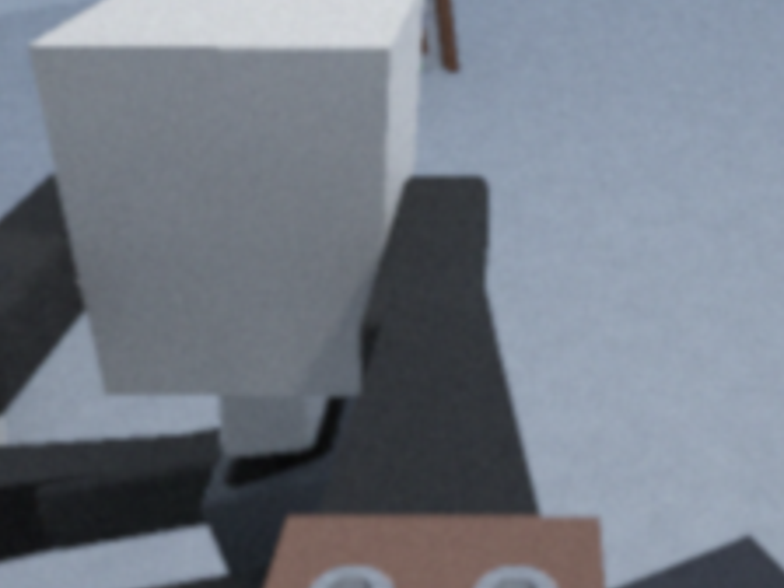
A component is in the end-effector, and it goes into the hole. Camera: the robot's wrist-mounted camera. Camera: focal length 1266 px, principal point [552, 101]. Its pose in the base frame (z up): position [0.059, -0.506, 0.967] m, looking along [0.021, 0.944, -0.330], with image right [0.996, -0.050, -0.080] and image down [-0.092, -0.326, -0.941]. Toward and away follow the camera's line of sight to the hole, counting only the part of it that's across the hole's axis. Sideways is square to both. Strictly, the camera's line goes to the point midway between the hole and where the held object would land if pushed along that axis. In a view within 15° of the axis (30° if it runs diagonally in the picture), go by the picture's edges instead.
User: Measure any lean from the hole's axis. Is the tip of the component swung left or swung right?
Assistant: It's swung left.
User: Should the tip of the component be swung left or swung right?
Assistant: It should be swung right.
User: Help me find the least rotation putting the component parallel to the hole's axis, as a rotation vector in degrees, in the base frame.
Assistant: [3, -15, 1]
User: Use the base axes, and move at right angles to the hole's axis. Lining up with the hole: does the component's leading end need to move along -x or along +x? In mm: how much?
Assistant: 0.7 mm +x
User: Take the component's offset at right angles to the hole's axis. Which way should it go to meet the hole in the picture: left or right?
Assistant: Right
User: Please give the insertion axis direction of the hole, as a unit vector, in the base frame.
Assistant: [0.17, -0.01, -0.99]
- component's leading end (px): [277, 422]
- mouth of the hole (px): [288, 433]
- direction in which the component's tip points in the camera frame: [0.00, 0.96, 0.27]
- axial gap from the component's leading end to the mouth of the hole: 1.6 mm
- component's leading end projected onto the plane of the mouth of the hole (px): [282, 434]
